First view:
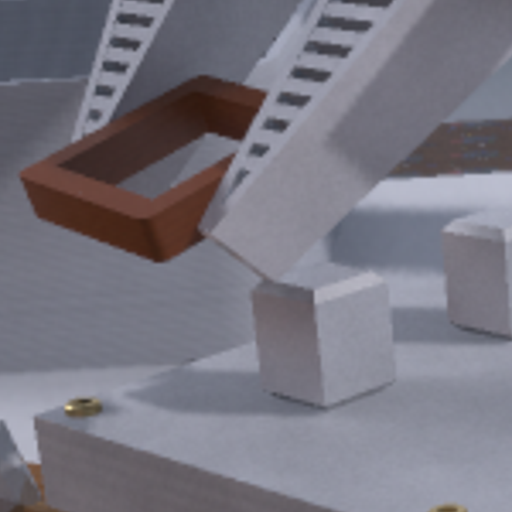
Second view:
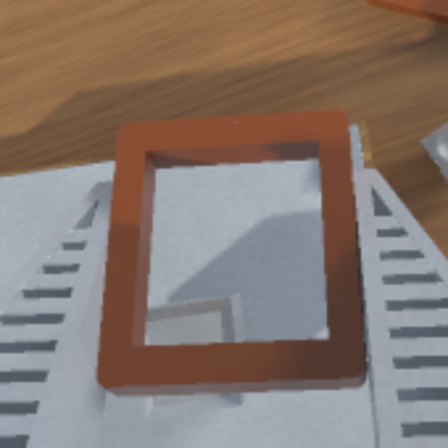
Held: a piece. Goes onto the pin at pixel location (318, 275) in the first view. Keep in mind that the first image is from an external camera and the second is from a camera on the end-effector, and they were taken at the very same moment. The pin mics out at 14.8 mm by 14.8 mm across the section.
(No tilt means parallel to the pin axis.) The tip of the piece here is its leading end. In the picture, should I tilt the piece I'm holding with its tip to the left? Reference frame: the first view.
Yes
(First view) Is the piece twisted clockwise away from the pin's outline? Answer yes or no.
Yes
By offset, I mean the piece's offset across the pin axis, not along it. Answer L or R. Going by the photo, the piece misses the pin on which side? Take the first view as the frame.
L
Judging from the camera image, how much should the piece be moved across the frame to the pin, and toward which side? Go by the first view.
17.4 mm toward the right
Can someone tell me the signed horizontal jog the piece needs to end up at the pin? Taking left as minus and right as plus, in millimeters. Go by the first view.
+17.4 mm
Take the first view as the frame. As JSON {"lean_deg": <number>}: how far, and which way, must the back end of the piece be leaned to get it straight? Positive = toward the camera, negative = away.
{"lean_deg": -12}
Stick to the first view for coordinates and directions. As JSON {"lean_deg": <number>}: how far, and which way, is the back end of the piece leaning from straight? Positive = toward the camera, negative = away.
{"lean_deg": 12}
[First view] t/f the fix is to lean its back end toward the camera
false
